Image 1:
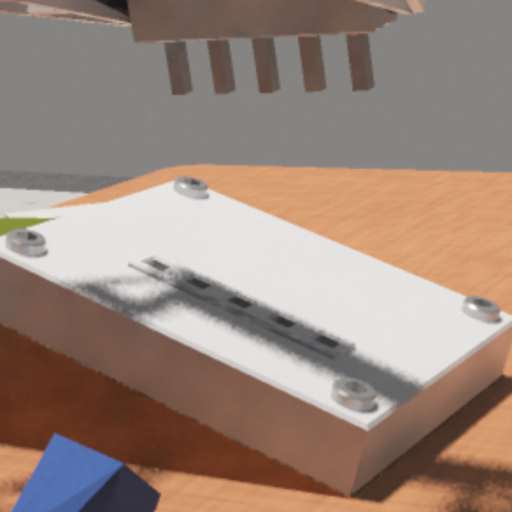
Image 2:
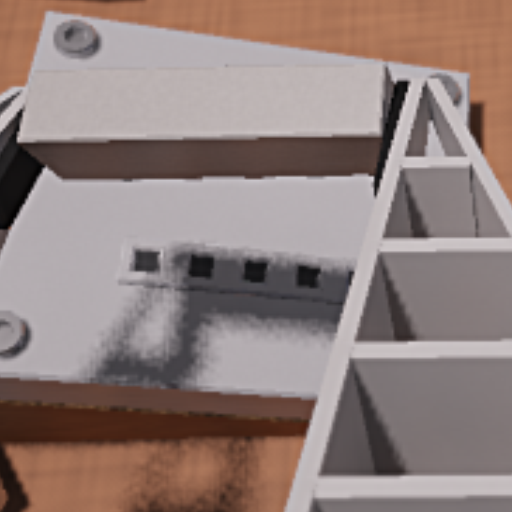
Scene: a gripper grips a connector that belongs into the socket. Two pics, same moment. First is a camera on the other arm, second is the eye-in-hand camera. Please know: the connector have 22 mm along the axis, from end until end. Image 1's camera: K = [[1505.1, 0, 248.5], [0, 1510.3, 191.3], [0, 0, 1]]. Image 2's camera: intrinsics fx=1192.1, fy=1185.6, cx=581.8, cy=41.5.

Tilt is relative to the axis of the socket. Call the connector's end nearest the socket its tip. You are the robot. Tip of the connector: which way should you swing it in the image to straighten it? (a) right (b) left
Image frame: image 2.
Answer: b
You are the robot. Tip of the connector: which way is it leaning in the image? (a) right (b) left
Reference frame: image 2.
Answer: a
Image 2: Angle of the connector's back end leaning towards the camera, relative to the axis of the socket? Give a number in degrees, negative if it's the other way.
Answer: 8.9
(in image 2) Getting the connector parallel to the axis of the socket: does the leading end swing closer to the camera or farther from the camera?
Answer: Closer
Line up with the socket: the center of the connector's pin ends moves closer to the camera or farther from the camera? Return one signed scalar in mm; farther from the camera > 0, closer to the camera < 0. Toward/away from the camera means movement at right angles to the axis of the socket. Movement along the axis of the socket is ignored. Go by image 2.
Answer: 0.6
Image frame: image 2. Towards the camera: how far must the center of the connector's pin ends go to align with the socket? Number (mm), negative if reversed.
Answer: -0.6
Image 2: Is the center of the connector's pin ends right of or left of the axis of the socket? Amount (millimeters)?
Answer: Left, 3.2 mm
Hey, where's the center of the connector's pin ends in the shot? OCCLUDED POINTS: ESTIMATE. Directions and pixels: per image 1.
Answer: [269, 91]
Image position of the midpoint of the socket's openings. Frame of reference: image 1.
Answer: [240, 299]
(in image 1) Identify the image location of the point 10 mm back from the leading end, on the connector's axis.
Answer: [260, 26]
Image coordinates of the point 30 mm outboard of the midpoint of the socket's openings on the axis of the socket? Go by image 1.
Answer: [282, 122]
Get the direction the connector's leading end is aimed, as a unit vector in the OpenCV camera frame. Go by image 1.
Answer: [0.14, 0.96, 0.26]
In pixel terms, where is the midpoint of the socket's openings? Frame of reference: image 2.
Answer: [256, 270]
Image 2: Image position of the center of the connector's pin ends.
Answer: [255, 170]
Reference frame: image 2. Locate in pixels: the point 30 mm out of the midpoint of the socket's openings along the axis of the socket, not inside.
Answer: [277, 184]
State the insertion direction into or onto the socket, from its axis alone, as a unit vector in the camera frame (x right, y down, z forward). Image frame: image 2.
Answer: [-0.31, 0.54, 0.79]
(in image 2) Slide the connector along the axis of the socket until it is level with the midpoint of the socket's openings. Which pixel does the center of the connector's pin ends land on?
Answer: [234, 270]
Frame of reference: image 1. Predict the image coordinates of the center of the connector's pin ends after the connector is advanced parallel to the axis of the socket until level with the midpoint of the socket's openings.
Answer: [222, 292]
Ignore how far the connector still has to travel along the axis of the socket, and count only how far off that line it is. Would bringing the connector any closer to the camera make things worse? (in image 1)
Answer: No
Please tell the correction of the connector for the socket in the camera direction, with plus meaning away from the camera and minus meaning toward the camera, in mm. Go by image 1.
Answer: -1.1 mm
